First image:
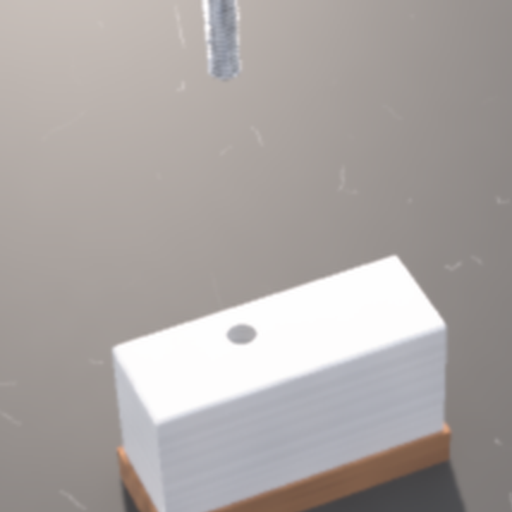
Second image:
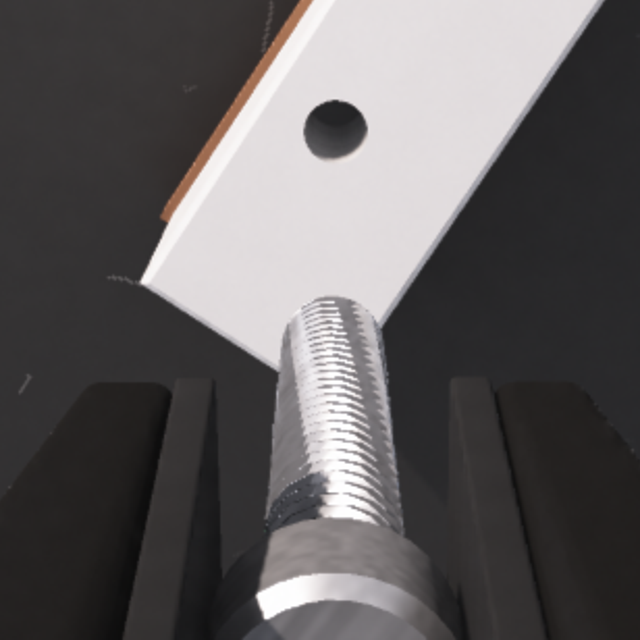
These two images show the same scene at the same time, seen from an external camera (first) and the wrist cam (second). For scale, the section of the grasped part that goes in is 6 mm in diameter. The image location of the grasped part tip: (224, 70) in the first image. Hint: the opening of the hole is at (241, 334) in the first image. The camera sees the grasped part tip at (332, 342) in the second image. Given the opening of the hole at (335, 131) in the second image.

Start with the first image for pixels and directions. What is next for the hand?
It's lined up and straight, so guide it straight in.
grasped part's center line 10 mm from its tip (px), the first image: (222, 26)
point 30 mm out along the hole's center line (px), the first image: (234, 223)
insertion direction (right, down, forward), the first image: [0.01, 0.65, 0.76]
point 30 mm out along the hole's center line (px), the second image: (335, 196)
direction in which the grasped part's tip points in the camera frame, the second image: [0.02, -0.11, 0.99]
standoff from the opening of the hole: 67.0 mm
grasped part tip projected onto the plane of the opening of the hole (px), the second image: (334, 133)
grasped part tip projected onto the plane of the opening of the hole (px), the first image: (240, 334)
